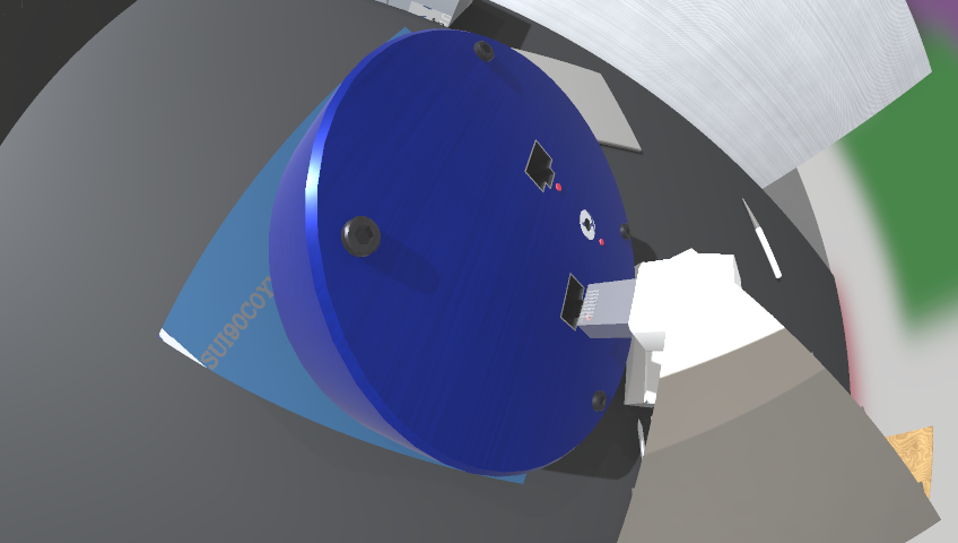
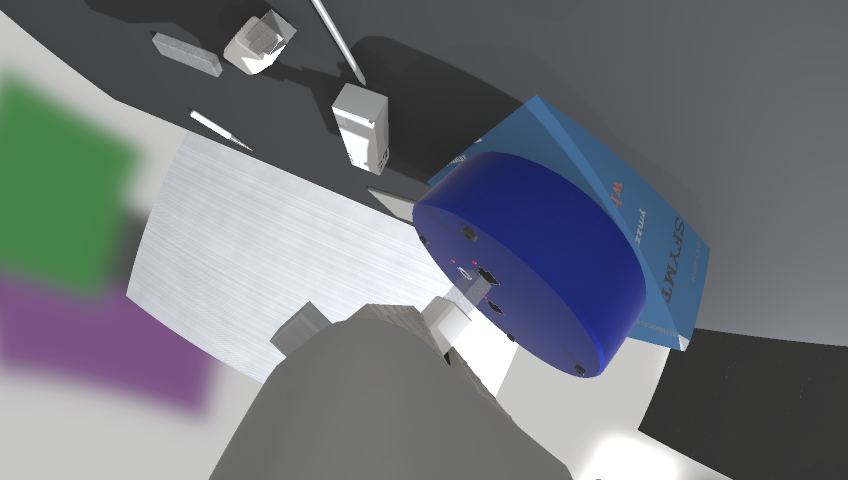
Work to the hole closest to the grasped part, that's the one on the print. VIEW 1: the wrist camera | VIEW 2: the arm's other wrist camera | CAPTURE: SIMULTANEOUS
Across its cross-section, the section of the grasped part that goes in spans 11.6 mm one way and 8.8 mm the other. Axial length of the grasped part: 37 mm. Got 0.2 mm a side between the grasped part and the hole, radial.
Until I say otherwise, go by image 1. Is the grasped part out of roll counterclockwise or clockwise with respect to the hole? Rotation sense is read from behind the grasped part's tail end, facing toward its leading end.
Clockwise

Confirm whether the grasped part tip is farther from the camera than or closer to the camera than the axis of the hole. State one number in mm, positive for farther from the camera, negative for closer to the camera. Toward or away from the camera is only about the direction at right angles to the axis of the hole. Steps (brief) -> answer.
Image 1: leading end at (588, 311), hole at (573, 301)
Image 2: leading end at (479, 279), hole at (487, 277)
Let g be the gap along the axis, d the offset away from image 1's camera, and s the offset downward in image 1
s ≈ 2.7 mm
In image 1 it looks 3.7 mm out along the axis: 0.86 g + 0.52 d - 0.01 s = 3.7
In image 2 it looks -1.8 mm across the axis (right is positive): -0.99 d - 0.16 s = -1.8
Solving: g = 3.5 mm, d = 1.4 mm
=> 1.4

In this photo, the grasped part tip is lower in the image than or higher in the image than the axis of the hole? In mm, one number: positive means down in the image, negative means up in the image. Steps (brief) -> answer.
Leading end at (588, 311), hole at (573, 301)
Gap along the axis ≈ 3.5 mm
Pushed straight in, it lands at (576, 312)
Its miss has a component of 10.7 px down in the image
Scale that way ≈ 3.98 px/mm
Offset = 10.7 / 3.98 = 2.7 mm
=> 2.7

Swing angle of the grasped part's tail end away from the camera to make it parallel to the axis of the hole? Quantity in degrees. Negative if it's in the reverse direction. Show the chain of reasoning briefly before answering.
Leading end at (588, 311)
10 mm back along its center line: (624, 308)
If it were straight, that would be at (625, 307)
The difference has a component of 0.9 px closer to the camera
At about 1.64 px/mm, that's 0.9 / 1.64 = 0.5 mm
Its tail end leans asin(0.5 / 10) = 3° that way, so its leading end points farther from the camera
=> 3
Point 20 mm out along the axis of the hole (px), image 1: (648, 293)
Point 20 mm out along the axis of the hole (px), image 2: (453, 313)
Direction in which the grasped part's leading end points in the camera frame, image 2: [0.67, -0.70, 0.25]
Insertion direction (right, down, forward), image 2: [0.71, -0.67, 0.21]
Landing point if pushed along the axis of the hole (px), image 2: (485, 273)

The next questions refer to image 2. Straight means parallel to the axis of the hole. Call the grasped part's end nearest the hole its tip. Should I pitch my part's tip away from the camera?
No.

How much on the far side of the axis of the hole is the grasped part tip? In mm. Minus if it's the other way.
-2.4

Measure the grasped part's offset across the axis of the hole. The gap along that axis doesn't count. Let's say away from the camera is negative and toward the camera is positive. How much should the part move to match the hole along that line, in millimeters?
-2.4 mm
